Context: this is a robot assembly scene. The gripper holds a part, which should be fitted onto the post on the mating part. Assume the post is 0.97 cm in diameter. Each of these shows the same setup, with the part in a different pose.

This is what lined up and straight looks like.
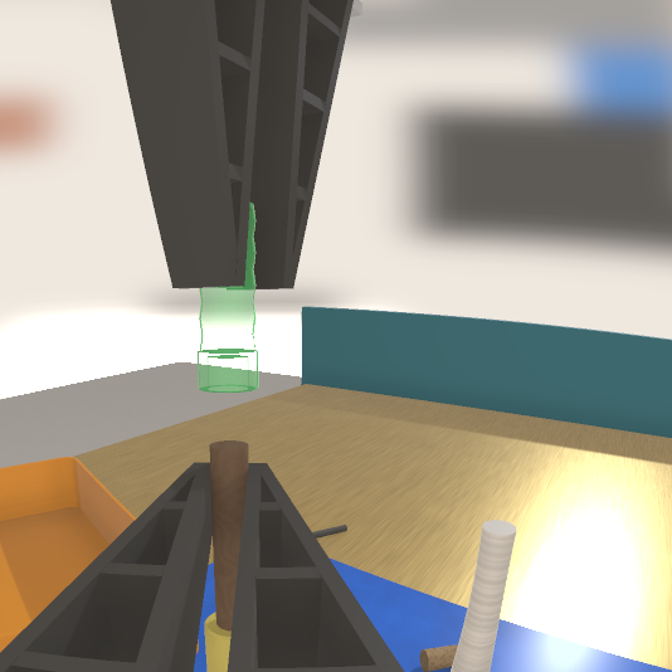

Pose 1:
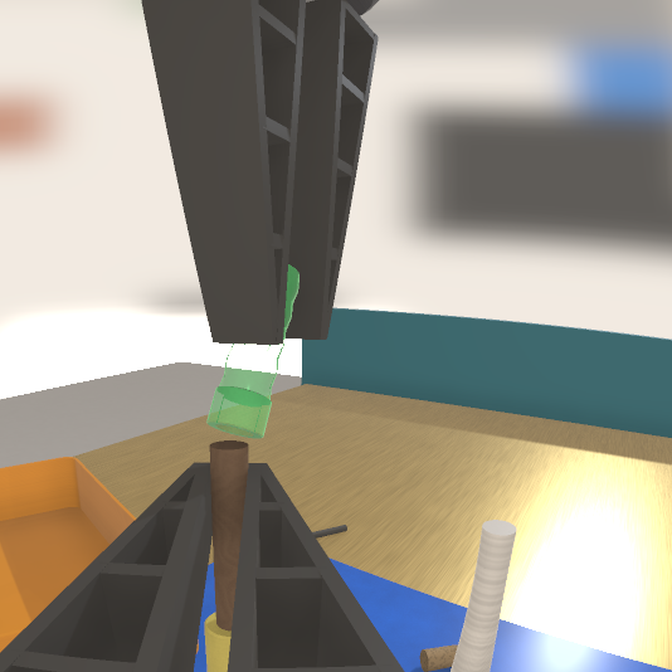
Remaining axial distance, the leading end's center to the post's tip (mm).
3.3 mm

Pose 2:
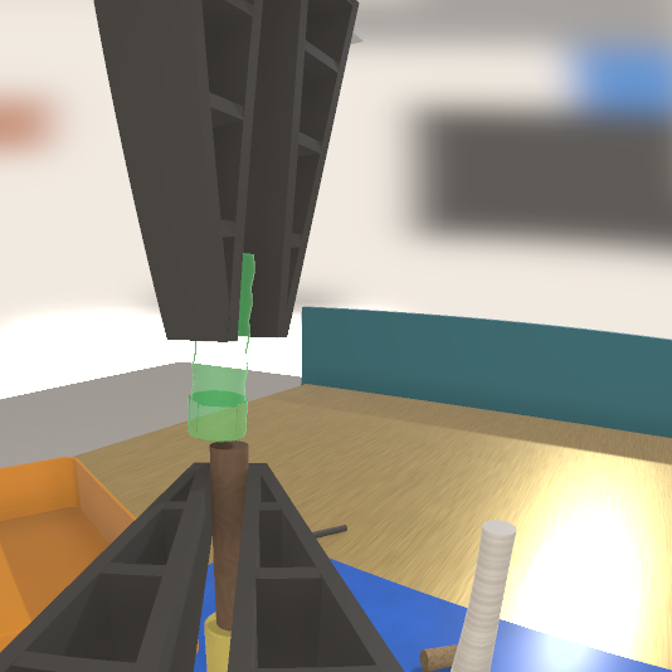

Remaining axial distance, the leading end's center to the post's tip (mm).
2.6 mm

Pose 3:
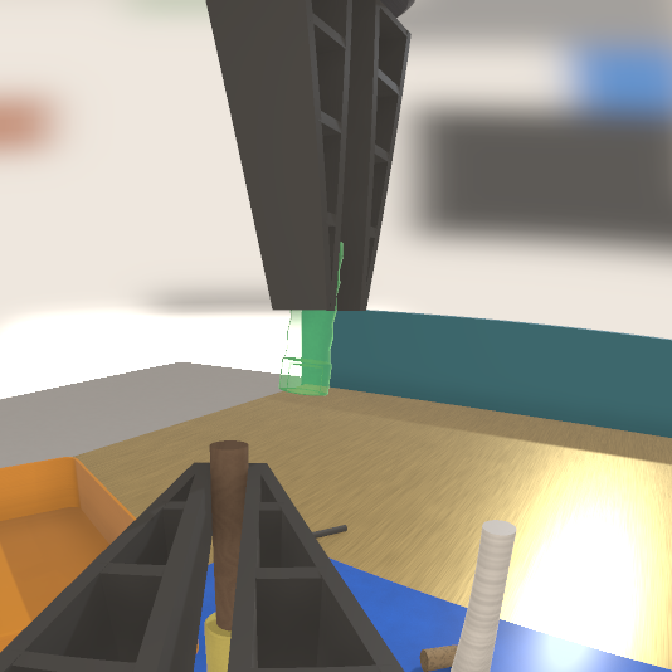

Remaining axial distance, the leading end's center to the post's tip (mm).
9.3 mm

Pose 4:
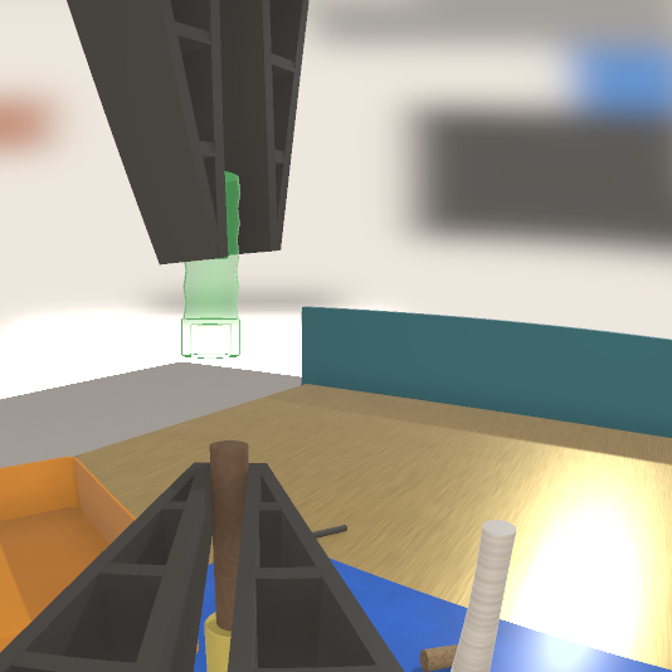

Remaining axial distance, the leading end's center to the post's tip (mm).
22.1 mm

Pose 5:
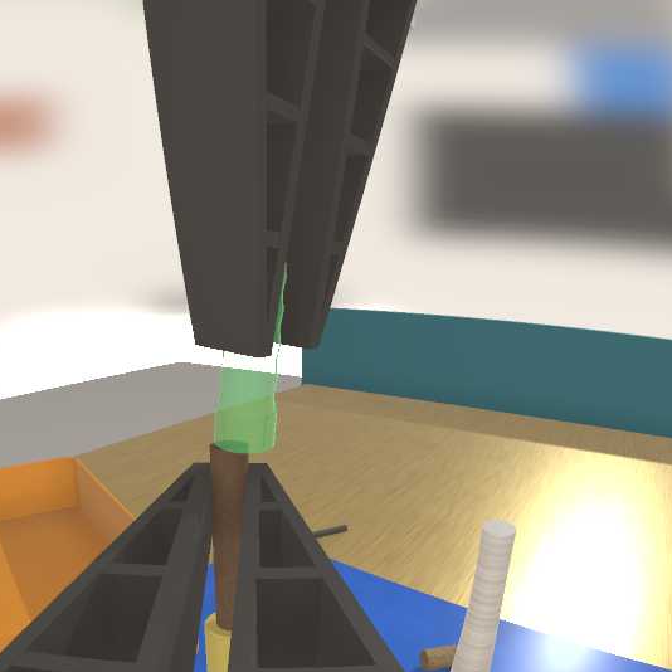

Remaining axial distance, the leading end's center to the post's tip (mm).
1.0 mm

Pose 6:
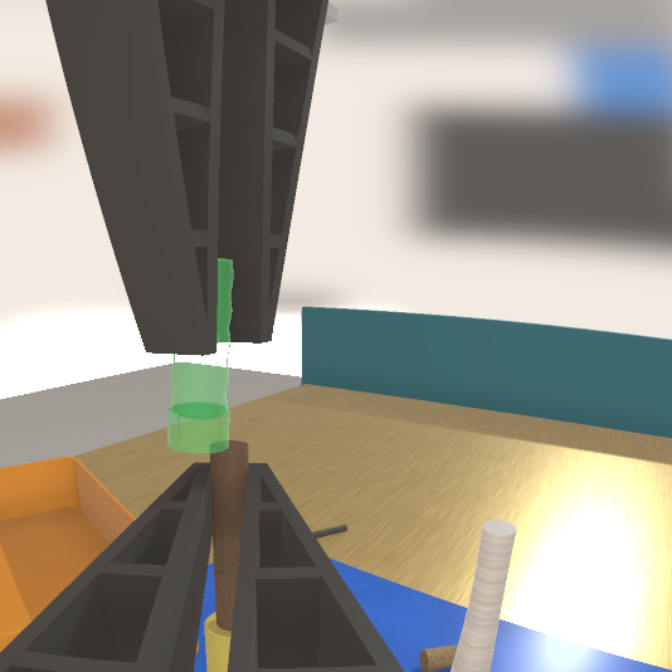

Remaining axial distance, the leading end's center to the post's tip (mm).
0.6 mm

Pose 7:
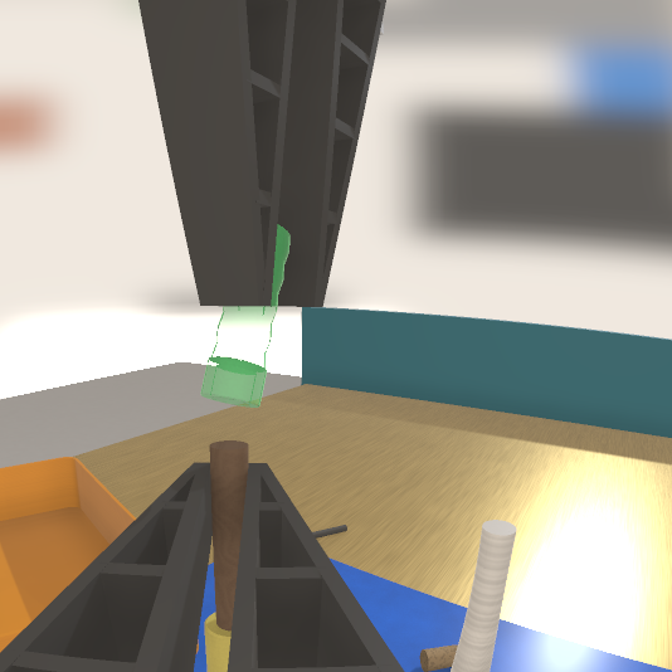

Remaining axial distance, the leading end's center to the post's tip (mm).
11.3 mm
